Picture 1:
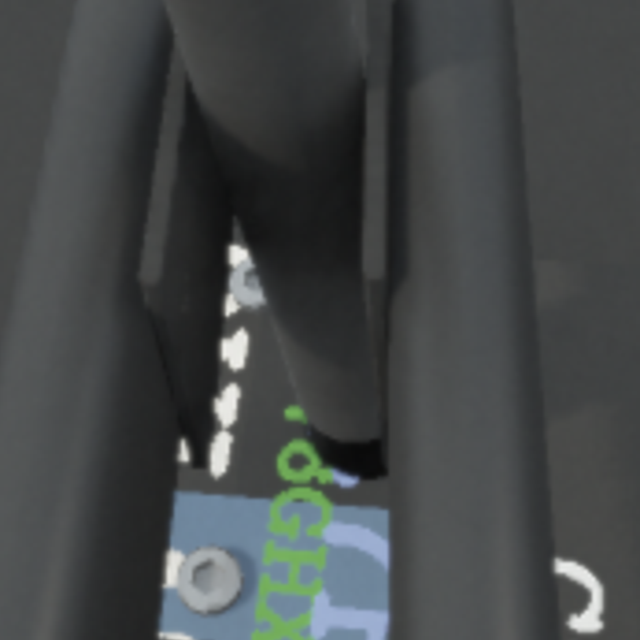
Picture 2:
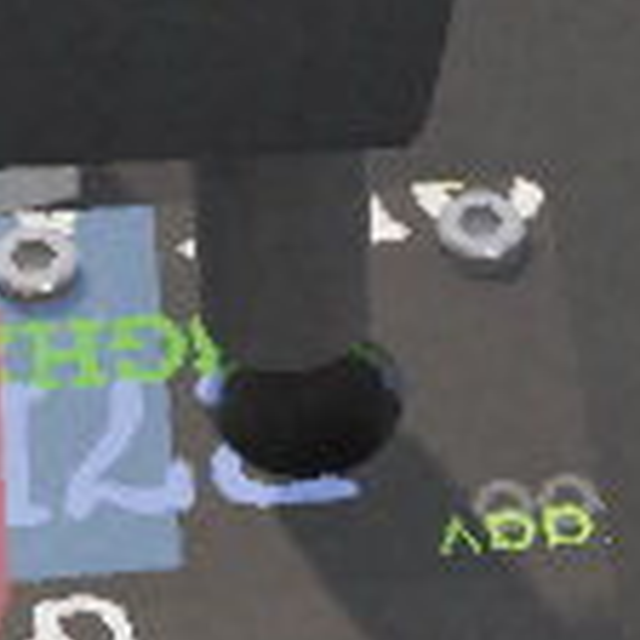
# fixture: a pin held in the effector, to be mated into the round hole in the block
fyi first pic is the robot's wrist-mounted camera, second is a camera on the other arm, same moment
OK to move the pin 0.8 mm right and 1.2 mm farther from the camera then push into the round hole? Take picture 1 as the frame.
Not yet. Swing the pin's back end 2° right, pivoting on its lower end. Then make that move, and slide it straight in.
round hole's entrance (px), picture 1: (370, 415)
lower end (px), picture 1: (357, 383)
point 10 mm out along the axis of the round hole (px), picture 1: (363, 371)
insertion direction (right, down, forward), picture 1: [0.08, 0.59, 0.81]
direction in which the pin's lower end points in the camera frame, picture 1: [0.12, 0.58, 0.81]
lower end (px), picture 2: (285, 305)
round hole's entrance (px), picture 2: (306, 399)
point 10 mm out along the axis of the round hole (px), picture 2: (305, 310)
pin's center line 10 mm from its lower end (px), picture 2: (281, 207)
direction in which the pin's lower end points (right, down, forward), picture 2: [-0.04, 0.71, 0.70]
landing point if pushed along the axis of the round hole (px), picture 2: (287, 396)
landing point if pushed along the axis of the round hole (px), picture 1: (364, 427)
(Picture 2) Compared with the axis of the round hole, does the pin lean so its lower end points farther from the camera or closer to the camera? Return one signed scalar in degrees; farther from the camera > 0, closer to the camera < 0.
-2
